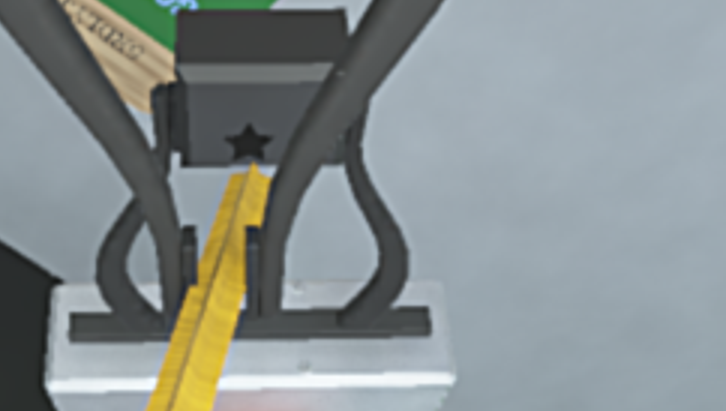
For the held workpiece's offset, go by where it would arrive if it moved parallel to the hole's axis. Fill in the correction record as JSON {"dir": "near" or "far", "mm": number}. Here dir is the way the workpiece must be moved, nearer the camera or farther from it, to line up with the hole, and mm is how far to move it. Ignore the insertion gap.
{"dir": "far", "mm": 5.0}

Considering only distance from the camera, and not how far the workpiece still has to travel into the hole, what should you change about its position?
Move it farther from the camera

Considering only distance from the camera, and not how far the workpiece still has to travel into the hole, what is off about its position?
It is too close to the camera

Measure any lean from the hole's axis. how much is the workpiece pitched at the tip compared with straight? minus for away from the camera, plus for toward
-14°

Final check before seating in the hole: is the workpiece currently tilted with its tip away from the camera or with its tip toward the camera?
It is tilted with its tip 14° away from the camera.

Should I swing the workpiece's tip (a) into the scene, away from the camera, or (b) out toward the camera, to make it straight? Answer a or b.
b

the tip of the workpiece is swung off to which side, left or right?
right
